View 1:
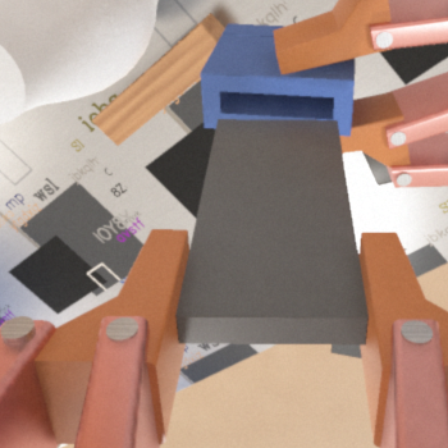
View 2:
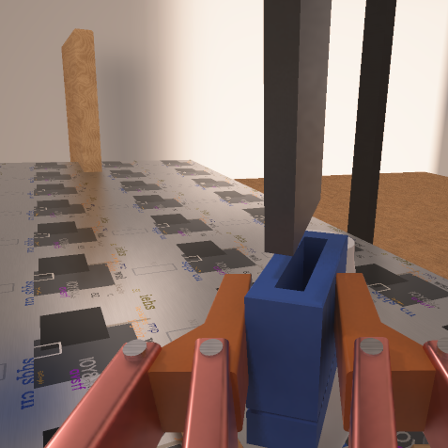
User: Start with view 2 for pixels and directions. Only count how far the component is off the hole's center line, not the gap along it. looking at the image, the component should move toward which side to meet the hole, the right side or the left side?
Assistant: the right side
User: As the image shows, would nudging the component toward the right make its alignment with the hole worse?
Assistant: No
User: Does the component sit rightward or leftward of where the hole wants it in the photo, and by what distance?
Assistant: Leftward, 2.4 mm
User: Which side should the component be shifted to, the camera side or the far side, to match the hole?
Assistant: The far side, 1.1 mm.
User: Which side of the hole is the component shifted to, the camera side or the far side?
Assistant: The camera side, 1.1 mm.
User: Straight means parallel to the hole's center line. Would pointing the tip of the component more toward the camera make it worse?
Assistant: No
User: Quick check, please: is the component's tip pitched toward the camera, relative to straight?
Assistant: No
